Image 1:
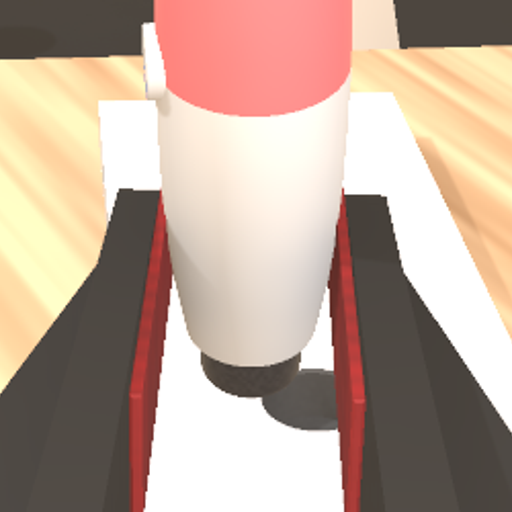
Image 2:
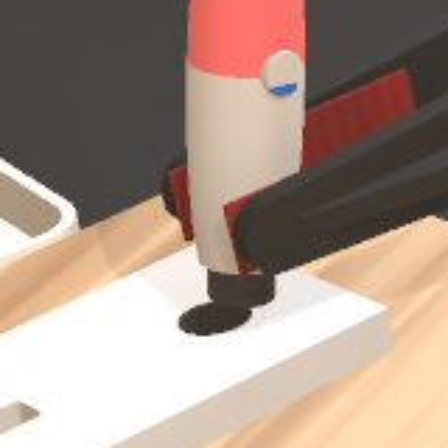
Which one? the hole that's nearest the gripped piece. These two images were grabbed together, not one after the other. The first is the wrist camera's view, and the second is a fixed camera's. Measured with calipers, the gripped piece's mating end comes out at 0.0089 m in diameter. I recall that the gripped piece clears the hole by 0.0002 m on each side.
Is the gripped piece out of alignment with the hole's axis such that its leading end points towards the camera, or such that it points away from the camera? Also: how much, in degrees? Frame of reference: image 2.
towards, 4 degrees

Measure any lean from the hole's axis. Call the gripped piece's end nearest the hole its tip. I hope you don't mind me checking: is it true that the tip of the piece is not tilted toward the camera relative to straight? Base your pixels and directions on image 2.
No

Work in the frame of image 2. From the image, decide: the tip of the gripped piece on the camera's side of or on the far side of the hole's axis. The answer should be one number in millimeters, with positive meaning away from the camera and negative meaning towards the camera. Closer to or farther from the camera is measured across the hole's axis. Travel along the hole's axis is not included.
-4.8

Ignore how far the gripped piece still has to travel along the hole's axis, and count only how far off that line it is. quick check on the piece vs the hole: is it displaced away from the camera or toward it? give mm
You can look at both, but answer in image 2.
toward the camera, 4.8 mm

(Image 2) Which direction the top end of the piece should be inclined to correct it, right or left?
It should be inclined to the left.

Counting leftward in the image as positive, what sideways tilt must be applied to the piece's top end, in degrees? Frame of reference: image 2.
10°

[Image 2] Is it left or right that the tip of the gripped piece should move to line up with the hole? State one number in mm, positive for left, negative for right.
3.9

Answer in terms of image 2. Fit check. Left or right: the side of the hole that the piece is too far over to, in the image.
Right
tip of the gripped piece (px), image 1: [250, 363]
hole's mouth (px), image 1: [315, 398]
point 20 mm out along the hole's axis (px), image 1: [324, 206]
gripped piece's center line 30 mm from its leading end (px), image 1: [252, 87]
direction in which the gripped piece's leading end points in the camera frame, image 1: [-0.02, 0.78, 0.63]
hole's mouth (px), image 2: [214, 317]
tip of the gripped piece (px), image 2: [241, 296]
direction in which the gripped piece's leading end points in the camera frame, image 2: [-0.07, 0.94, 0.33]
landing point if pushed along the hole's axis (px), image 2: [247, 328]
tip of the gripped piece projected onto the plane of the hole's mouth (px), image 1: [249, 407]
